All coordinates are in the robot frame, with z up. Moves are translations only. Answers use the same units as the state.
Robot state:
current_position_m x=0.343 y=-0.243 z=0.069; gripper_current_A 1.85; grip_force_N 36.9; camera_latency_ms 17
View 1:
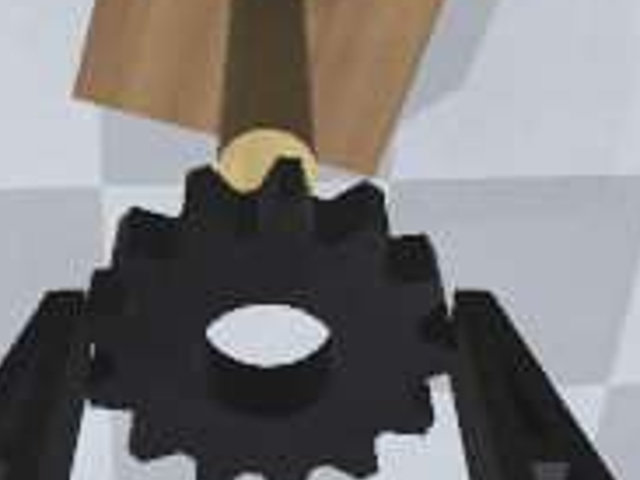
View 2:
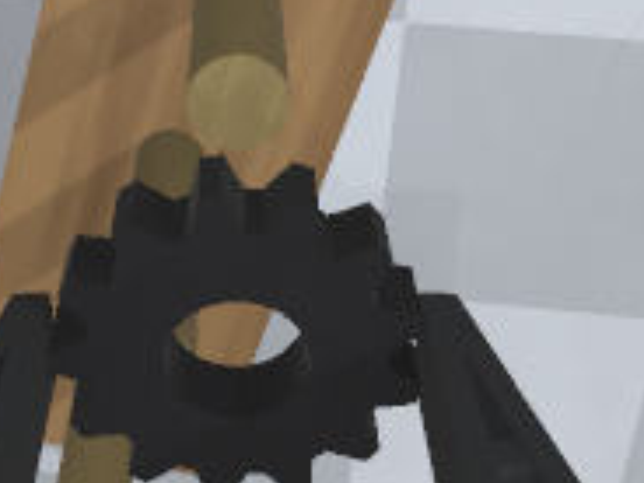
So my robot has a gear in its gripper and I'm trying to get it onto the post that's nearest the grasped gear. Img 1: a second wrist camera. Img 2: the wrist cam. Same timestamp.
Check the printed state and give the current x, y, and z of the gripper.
x=0.343 y=-0.243 z=0.069
